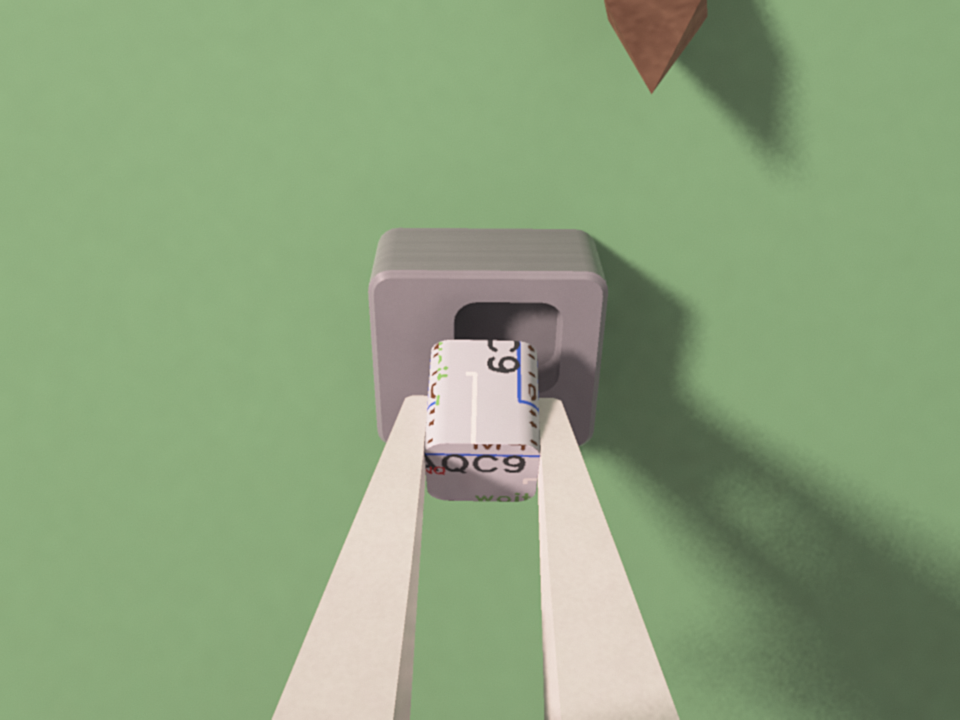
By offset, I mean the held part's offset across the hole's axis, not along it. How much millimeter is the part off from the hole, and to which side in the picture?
4.4 mm to the left
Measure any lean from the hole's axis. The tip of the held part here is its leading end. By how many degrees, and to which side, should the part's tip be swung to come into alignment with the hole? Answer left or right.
2 degrees, left
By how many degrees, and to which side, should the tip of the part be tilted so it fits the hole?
2° to the left
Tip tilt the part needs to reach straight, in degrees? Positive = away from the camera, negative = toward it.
+19°
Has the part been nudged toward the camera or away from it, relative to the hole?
Away from it
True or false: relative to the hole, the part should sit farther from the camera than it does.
False
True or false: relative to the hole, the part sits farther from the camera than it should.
True
